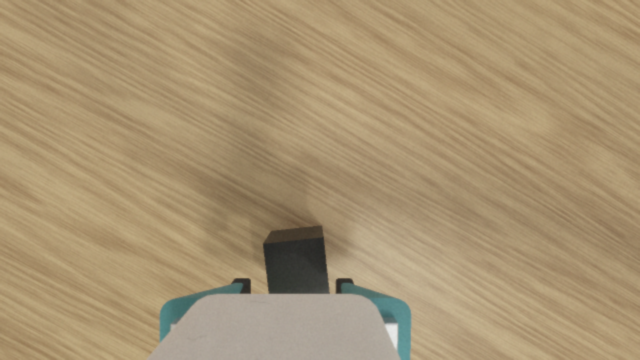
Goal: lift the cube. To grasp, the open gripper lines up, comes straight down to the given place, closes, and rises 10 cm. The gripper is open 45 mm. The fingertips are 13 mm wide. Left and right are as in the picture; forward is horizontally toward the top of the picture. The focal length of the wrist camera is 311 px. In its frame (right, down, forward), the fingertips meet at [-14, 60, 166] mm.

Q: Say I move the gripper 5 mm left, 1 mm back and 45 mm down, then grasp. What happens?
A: A finger hits the cube on the way in.

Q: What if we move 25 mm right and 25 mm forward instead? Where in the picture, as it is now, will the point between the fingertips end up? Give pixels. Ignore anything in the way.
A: [339, 245]

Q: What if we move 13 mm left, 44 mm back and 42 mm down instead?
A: [278, 331]

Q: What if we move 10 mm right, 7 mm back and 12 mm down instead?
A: [311, 295]

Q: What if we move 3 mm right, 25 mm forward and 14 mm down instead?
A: [300, 240]
